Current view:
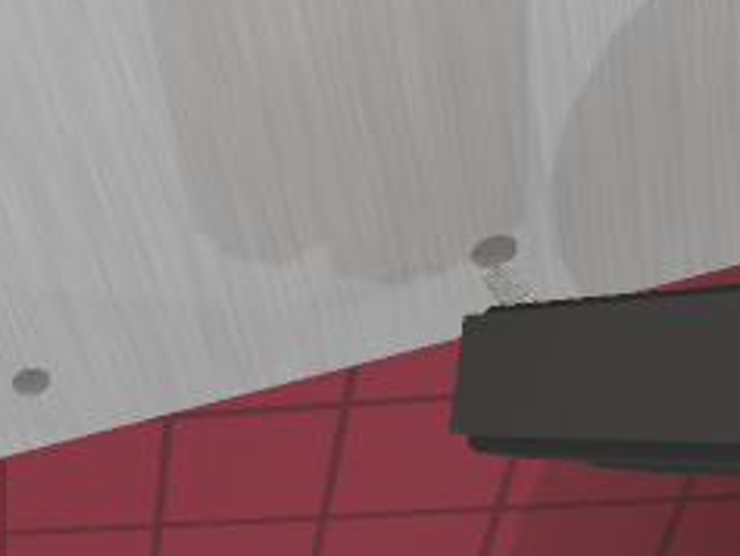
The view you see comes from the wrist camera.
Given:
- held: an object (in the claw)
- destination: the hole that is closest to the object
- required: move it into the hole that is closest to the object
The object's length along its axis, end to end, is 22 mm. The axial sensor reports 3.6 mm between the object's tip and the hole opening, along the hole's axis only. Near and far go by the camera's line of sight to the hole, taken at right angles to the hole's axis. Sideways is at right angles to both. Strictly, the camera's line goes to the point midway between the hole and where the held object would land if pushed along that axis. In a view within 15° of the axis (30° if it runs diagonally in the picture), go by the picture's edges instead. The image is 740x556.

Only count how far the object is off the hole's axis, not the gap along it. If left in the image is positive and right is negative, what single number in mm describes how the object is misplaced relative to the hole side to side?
+0.7 mm
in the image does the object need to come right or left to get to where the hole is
right
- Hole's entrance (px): (494, 251)
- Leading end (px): (498, 274)
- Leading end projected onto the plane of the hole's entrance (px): (486, 254)
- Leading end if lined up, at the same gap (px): (506, 271)
